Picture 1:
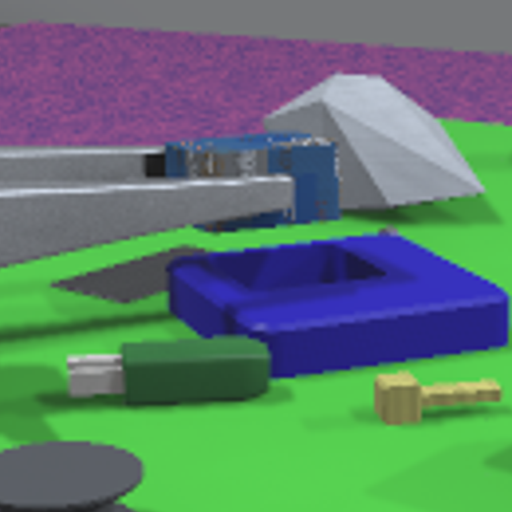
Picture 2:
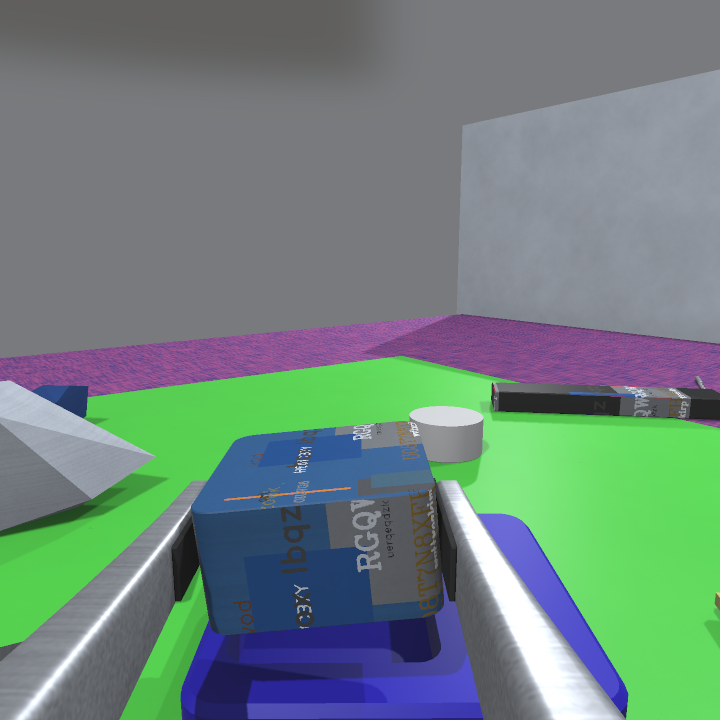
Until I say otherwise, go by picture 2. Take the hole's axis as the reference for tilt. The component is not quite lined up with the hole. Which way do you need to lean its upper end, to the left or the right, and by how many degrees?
To the right, 5.7°

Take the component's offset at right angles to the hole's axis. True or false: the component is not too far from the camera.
True

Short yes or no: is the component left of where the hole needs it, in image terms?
Yes

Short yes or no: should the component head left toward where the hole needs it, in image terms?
No
